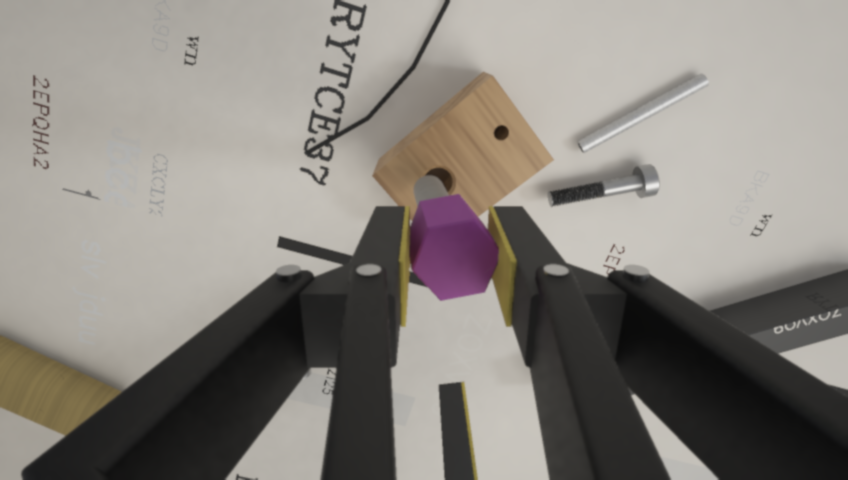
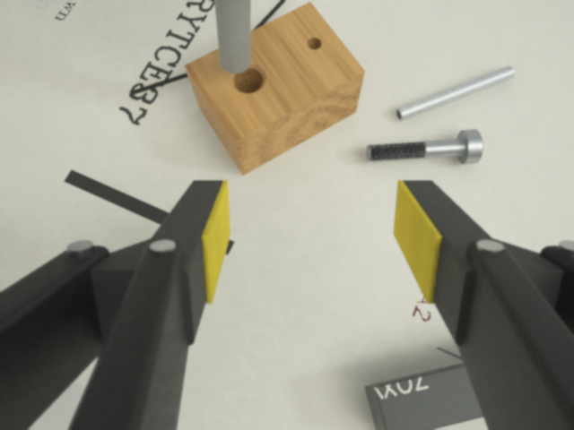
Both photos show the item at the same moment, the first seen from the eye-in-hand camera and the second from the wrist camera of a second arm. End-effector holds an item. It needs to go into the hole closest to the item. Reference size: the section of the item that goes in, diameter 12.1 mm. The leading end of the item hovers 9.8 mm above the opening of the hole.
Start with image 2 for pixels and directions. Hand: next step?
Swing the item's tail end 5° left, pivoting on its tip. Shift the item 4 mm right and 1 mm towards the camera. Then push it straight in.
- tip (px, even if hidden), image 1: (428, 189)
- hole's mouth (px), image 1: (438, 182)
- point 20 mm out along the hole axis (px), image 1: (439, 196)
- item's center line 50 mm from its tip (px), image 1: (444, 228)
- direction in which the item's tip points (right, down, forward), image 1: [-0.09, -0.33, 0.94]
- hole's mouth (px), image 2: (247, 78)
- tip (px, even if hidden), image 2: (235, 62)
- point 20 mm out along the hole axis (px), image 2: (242, 46)
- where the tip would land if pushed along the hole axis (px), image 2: (238, 77)
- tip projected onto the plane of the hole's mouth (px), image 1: (428, 183)

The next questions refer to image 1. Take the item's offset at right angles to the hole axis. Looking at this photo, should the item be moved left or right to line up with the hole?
It should be moved right.

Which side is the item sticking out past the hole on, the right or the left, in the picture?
left
